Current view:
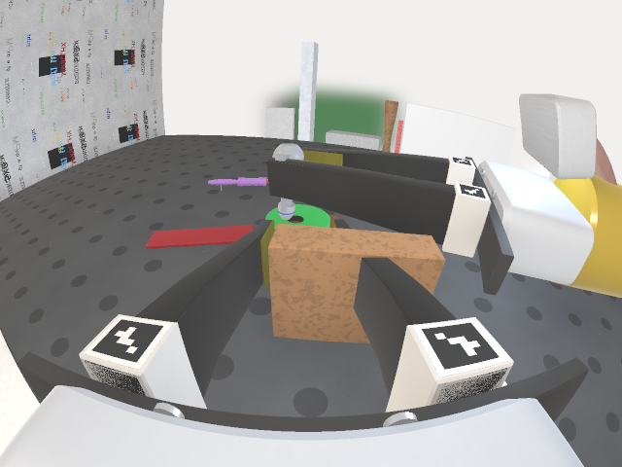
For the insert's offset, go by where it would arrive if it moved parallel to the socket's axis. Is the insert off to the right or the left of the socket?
It's off to the left.
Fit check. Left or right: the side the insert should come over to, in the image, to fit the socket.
Right
